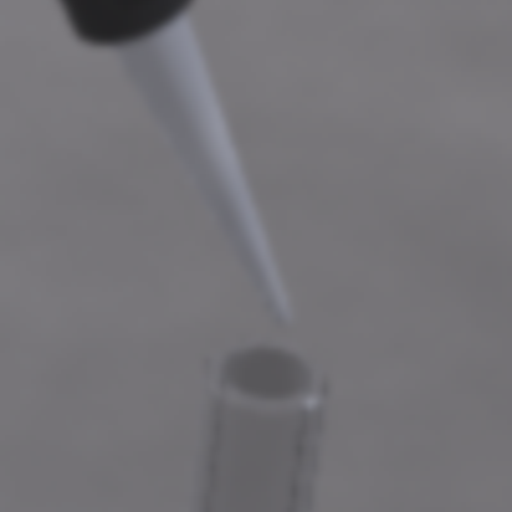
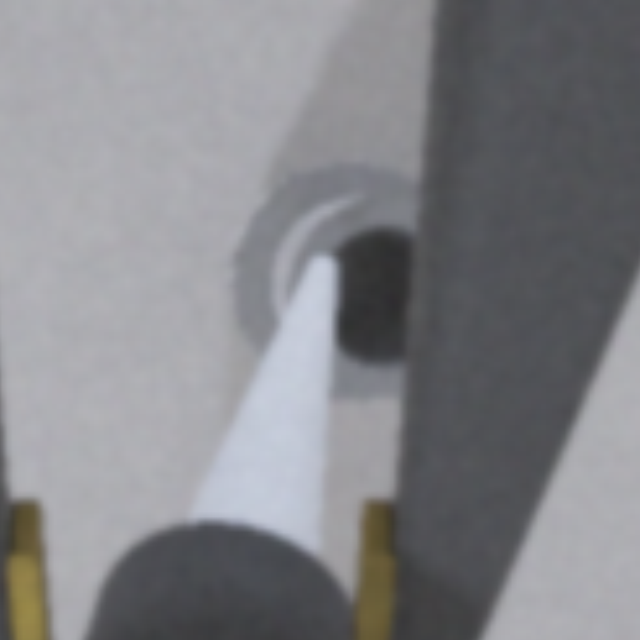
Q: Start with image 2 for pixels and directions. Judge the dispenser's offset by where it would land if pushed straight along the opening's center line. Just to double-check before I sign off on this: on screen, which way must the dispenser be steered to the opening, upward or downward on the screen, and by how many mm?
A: Downward, 2.2 mm
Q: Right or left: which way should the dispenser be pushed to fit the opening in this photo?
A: It should be pushed to the right.
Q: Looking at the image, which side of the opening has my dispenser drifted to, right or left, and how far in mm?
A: Left, 4.9 mm
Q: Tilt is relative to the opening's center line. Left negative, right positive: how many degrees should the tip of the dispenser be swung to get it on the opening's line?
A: -9°
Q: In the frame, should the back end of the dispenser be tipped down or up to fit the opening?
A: up
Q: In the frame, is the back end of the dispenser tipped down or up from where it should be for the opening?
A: down
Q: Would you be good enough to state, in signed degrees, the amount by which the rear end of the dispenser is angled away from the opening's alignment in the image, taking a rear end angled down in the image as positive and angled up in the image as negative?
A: +27°
